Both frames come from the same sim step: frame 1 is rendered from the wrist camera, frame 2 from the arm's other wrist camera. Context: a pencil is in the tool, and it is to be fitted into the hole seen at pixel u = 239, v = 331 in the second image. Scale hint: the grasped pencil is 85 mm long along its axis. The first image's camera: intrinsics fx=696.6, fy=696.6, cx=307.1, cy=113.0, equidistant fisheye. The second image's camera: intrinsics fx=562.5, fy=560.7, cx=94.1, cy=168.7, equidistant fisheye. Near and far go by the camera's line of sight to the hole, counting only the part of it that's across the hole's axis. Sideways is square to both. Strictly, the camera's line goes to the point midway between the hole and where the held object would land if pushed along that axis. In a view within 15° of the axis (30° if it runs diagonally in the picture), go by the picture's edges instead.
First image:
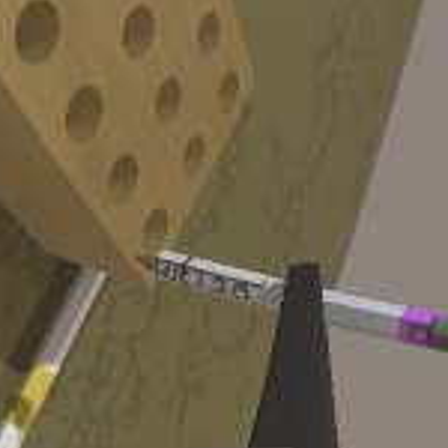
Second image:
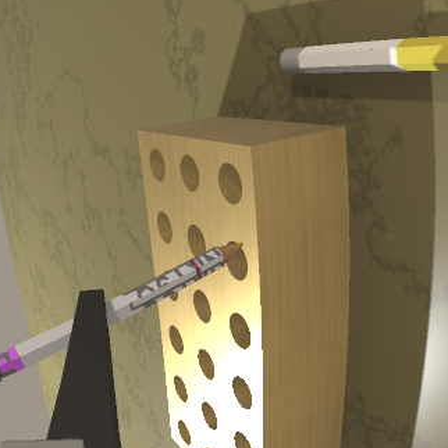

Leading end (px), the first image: (133, 256)
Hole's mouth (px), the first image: (84, 114)
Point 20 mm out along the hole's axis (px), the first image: (160, 132)
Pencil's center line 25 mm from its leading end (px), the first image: (215, 278)
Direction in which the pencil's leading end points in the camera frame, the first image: [-0.88, -0.09, 0.47]
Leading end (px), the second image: (242, 243)
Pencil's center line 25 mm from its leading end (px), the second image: (171, 281)
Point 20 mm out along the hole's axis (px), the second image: (188, 349)
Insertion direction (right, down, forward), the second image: [0.93, -0.19, 0.31]
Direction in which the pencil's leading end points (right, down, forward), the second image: [0.88, -0.37, 0.31]
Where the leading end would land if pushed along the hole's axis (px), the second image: (260, 238)
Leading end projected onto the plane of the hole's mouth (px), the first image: (113, 249)
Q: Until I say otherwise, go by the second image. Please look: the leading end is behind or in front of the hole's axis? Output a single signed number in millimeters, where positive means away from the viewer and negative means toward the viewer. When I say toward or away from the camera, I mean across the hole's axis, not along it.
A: -30
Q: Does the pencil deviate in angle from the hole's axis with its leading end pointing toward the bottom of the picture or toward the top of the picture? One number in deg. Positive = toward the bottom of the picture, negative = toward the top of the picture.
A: -10.6
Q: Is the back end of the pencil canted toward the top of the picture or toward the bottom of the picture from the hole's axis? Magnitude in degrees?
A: 10.6 degrees down
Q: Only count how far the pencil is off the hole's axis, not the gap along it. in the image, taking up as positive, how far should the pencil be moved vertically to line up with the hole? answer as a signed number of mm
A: -26 mm
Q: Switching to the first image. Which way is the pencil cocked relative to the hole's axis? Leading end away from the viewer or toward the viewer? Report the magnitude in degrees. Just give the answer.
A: 10.7 degrees away
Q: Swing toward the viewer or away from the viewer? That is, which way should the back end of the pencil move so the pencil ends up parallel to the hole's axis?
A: Away
